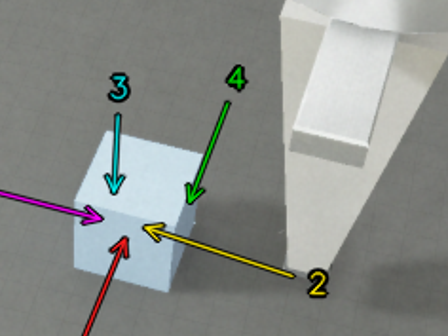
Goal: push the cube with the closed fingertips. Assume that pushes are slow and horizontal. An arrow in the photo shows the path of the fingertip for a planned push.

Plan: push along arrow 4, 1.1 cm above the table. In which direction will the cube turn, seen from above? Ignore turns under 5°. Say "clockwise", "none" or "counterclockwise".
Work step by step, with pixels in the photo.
The push goes from (227, 103) to (189, 201).
In the photo, it goes mostly down.
The center of mass is at (137, 212). Projected to the push's height, it's at (137, 217).
The push's line passes right of the center of mass.
Pushing down, right of the center of mass, turns it clockwise.
Answer: clockwise
